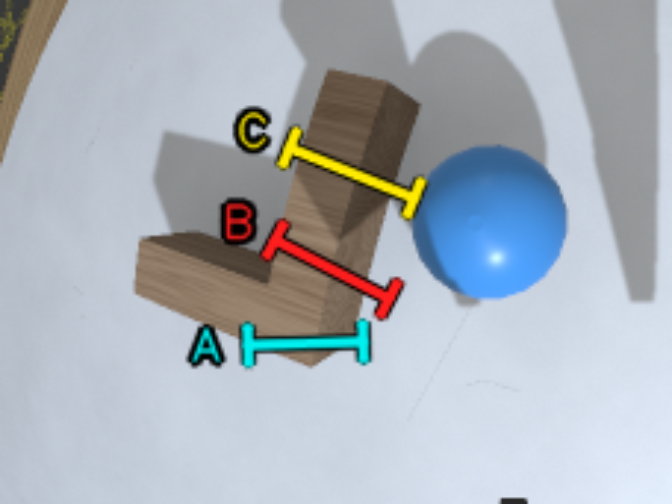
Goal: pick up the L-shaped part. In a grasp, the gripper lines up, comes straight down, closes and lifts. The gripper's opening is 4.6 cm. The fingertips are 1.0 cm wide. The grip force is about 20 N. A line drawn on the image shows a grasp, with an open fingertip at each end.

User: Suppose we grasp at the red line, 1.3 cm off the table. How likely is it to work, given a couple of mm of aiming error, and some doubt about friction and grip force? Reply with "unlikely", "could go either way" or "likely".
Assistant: likely
